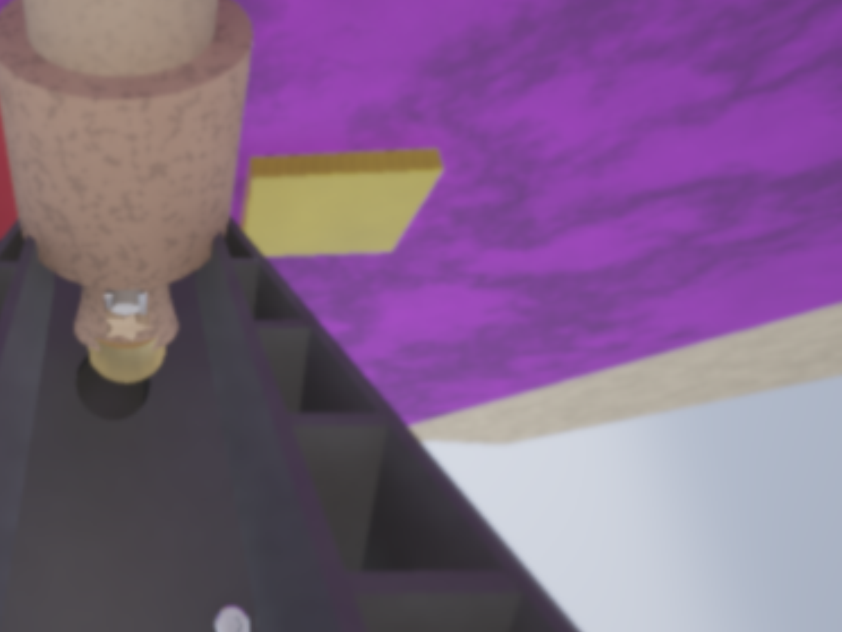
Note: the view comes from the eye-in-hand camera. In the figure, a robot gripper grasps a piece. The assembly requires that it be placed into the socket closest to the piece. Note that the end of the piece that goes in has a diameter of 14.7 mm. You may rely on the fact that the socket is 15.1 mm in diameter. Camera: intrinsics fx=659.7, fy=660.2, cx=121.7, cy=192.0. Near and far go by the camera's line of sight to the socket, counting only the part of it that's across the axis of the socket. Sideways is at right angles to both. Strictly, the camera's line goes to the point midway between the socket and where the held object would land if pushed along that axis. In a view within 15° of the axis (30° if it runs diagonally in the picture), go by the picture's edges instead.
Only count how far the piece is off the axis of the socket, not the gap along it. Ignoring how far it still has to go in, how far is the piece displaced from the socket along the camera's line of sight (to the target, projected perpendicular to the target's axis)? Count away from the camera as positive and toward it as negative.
+4.6 mm

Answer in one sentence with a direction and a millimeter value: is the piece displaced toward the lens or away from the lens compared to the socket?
It is displaced 4.6 mm away from the lens.

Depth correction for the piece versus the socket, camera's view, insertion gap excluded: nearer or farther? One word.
nearer

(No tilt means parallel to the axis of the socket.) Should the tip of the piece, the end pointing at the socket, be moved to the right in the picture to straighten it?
No

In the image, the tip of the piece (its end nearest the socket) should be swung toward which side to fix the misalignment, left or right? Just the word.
left

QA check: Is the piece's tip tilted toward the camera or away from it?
The tip is tilted 14° toward the camera.

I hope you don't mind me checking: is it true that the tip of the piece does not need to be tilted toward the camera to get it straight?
Yes
